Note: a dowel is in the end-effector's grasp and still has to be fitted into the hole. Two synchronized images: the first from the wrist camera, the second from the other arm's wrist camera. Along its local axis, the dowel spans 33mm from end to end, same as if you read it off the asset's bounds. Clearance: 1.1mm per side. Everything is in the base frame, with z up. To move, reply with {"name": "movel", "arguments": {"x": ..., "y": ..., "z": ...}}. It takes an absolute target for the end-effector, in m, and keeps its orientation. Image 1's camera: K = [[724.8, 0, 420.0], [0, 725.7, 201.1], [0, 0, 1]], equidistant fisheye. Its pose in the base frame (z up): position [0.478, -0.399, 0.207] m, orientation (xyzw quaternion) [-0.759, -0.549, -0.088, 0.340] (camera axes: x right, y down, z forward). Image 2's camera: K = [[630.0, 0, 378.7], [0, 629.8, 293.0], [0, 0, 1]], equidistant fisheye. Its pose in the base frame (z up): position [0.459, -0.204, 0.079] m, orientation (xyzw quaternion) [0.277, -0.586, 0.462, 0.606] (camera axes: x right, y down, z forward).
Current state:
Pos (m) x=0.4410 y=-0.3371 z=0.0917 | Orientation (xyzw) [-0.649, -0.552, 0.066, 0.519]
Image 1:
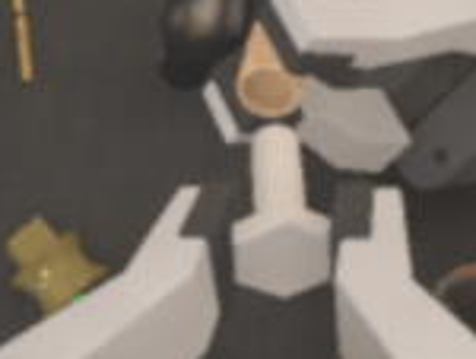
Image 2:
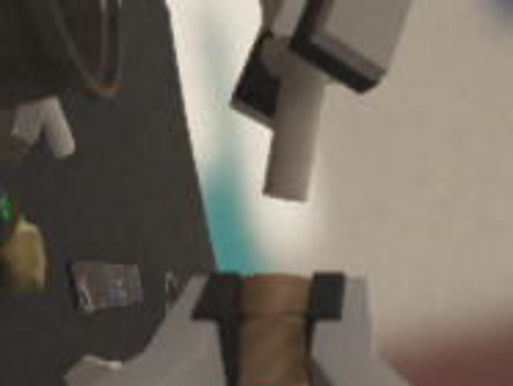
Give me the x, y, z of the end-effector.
x=0.4410 y=-0.3371 z=0.0917
